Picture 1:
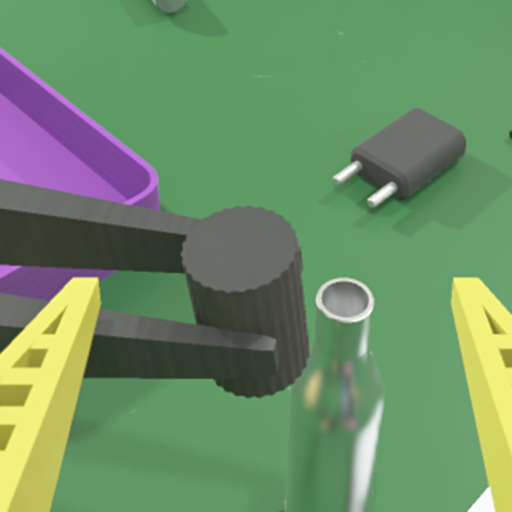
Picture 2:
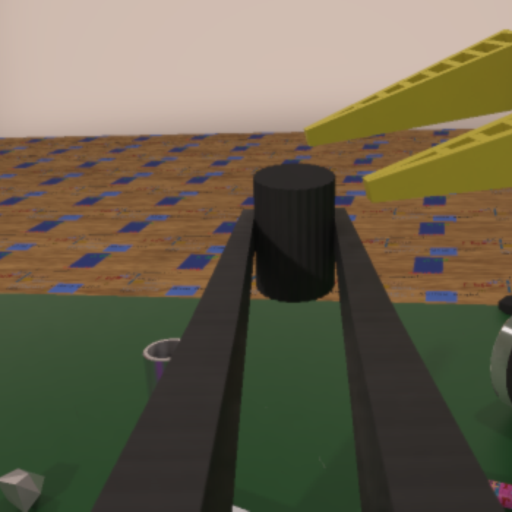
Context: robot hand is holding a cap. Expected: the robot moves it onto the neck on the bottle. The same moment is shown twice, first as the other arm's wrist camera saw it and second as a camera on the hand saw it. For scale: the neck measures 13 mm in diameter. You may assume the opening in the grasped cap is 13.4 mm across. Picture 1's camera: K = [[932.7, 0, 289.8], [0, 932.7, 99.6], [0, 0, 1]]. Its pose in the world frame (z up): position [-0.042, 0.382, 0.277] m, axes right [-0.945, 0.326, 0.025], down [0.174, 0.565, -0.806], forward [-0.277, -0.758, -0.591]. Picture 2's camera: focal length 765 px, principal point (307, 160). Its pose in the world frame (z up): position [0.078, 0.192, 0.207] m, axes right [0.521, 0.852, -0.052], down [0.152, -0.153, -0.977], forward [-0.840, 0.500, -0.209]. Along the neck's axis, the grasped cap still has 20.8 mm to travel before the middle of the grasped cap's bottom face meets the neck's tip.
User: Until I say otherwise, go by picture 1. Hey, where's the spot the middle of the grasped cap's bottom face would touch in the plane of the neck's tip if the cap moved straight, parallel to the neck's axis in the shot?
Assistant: (256, 421)
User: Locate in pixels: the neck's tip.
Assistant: (345, 298)
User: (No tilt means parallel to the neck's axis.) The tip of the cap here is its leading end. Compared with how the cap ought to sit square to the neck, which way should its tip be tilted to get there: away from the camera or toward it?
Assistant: Toward it
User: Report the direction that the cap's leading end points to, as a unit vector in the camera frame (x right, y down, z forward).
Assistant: [0.08, 0.79, 0.61]
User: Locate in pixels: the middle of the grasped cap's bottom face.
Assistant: (257, 352)
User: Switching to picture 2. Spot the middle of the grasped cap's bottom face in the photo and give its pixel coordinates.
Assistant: (295, 284)
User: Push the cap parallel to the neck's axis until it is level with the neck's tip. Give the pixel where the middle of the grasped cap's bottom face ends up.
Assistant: (299, 362)
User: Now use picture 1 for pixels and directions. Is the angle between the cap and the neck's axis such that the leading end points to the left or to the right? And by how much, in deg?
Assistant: right, 6°
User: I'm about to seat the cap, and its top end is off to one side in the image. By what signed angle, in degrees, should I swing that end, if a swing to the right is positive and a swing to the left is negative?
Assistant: 6°
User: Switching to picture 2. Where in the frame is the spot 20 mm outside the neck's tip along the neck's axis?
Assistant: (160, 277)
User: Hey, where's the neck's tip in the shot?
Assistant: (167, 349)
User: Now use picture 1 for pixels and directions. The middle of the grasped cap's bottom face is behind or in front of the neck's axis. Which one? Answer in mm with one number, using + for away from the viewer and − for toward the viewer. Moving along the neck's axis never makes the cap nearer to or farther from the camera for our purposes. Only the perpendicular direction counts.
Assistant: -32.8
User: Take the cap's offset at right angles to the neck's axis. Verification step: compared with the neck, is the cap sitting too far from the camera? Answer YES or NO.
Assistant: NO
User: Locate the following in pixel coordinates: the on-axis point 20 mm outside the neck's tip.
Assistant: (350, 234)
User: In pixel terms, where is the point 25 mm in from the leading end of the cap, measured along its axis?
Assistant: (241, 258)
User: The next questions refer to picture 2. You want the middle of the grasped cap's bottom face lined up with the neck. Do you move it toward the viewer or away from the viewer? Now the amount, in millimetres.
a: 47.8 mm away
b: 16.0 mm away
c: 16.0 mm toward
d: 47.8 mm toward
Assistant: b
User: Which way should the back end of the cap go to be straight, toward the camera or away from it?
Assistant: Away from the camera, by 6°.
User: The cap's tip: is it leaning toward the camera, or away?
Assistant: away
